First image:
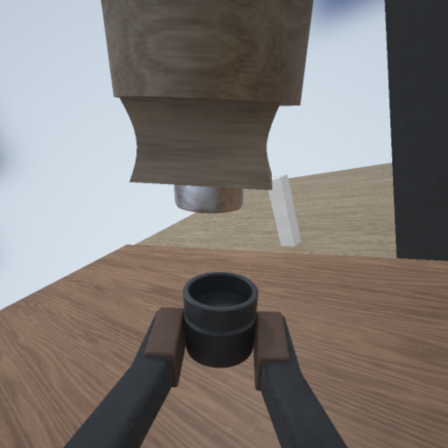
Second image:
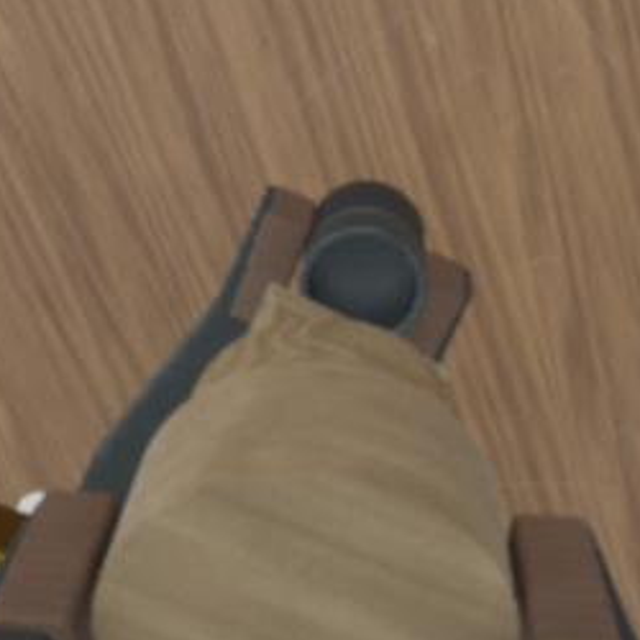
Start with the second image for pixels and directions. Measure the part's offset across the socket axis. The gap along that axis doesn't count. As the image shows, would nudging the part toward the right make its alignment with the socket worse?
No
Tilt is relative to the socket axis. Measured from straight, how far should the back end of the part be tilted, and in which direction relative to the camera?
3.7°, away from the camera
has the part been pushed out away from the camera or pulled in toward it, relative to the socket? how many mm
pushed out away from the camera, 1.9 mm
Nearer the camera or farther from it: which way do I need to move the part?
Nearer the camera.
